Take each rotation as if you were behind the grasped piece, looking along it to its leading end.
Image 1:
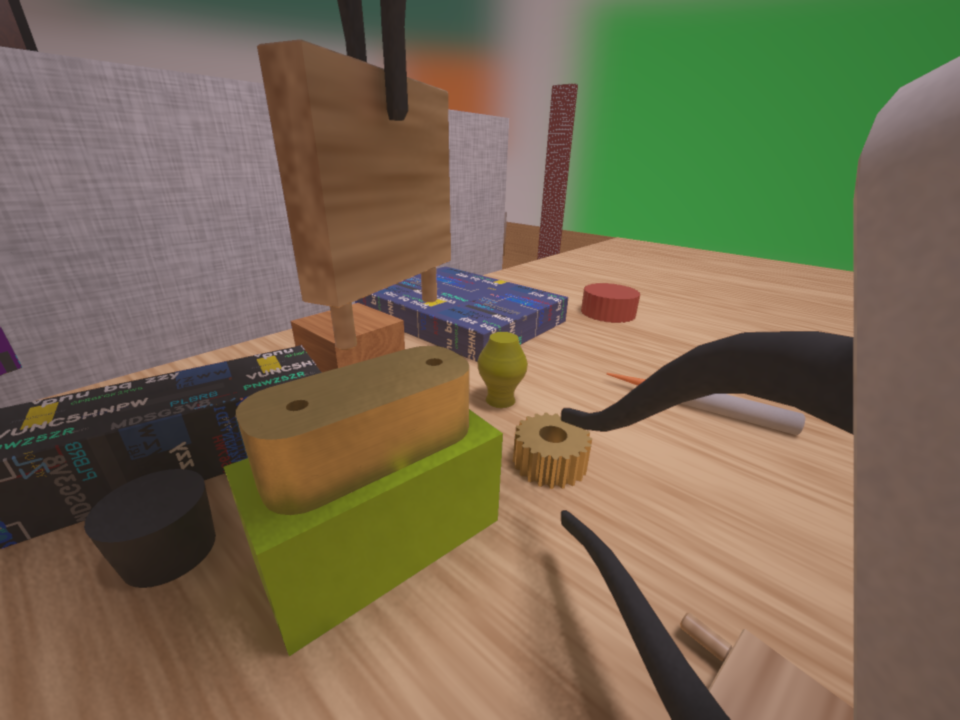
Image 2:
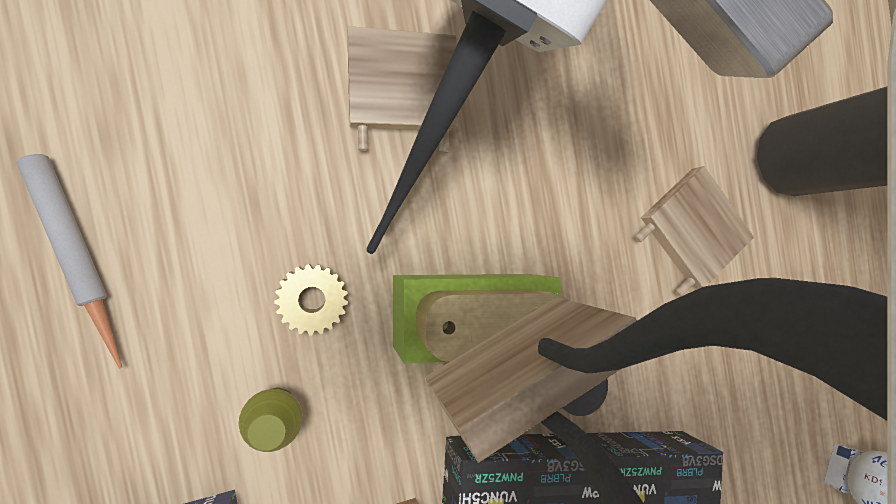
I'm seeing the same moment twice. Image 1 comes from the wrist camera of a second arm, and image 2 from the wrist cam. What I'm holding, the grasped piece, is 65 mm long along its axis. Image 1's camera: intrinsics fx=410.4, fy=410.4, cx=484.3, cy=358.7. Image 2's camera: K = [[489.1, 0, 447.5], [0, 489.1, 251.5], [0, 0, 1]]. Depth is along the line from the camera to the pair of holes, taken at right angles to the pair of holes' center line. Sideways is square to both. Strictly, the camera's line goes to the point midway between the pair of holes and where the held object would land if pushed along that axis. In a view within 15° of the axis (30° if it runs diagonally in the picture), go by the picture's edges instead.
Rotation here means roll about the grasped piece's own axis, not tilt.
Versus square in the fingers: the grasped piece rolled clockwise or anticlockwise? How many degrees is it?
Anticlockwise, 28°
